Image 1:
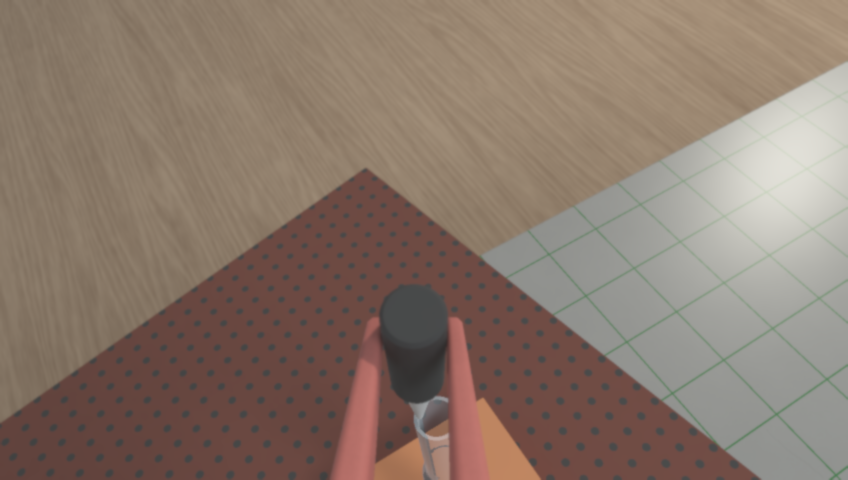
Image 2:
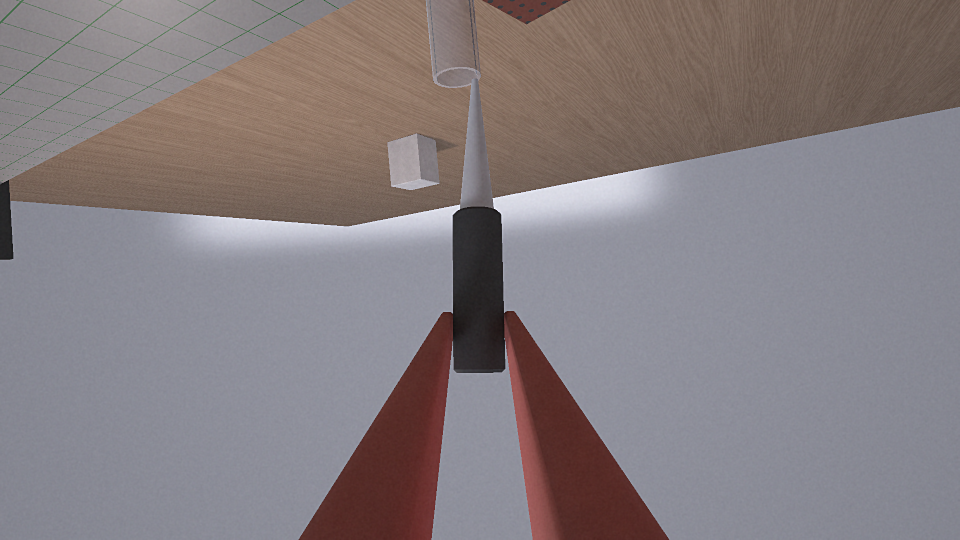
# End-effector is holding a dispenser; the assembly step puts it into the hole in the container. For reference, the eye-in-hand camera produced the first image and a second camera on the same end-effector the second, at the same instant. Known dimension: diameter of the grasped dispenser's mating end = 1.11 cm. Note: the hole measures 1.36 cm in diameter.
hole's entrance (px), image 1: (436, 417)
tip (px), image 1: (419, 416)
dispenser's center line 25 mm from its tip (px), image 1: (418, 397)
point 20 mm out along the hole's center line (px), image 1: (432, 393)
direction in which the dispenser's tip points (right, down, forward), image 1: [0.00, 0.47, 0.88]
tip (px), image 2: (474, 80)
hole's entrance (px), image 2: (457, 77)
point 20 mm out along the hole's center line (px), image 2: (462, 136)
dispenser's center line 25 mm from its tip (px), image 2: (475, 149)
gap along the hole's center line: 1 mm
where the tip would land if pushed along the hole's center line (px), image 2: (474, 76)
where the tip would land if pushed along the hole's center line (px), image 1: (420, 417)
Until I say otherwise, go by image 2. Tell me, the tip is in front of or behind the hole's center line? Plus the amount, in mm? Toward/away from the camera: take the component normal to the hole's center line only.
0 mm
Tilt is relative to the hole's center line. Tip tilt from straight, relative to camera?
9° away from the camera.
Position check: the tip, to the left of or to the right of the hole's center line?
right
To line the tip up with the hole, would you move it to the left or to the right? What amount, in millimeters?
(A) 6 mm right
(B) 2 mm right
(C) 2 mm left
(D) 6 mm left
D
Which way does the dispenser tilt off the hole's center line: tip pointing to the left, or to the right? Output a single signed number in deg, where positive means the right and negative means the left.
4
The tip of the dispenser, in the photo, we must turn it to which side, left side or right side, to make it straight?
left
